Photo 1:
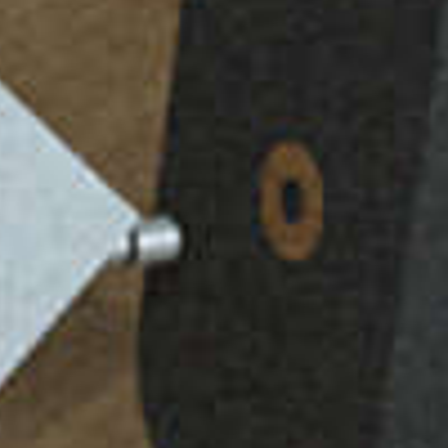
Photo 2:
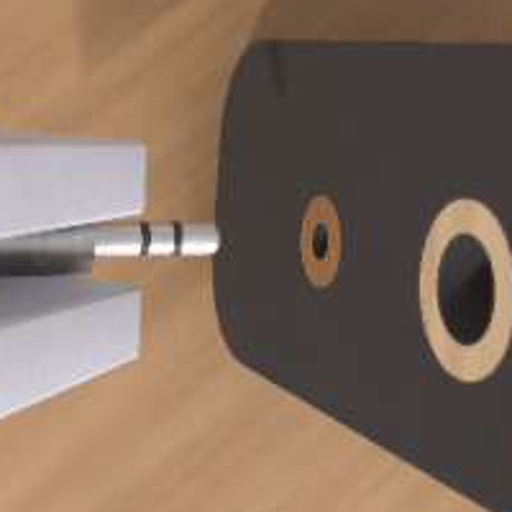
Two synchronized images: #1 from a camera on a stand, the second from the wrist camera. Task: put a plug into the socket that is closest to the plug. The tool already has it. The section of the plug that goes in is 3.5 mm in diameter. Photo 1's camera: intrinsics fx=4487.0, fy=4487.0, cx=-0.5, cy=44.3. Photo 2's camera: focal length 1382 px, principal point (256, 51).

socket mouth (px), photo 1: (292, 200)
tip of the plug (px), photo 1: (172, 237)
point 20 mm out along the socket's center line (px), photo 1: (79, 216)
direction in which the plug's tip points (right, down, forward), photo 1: [0.87, -0.09, 0.48]
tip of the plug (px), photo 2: (216, 237)
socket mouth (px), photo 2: (320, 241)
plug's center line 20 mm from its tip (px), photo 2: (28, 240)
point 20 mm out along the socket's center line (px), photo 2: (142, 238)
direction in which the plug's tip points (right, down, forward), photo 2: [0.93, 0.03, 0.36]
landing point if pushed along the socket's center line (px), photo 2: (310, 238)
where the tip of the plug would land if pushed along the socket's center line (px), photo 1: (288, 228)
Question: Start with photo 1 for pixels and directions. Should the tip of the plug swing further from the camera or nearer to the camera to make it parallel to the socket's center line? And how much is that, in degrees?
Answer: nearer, 1.2 deg
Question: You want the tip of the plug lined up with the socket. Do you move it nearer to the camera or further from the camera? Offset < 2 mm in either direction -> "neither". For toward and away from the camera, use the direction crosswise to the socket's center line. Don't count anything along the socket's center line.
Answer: neither
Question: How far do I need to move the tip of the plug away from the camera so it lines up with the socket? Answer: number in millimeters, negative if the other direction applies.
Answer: -0.9
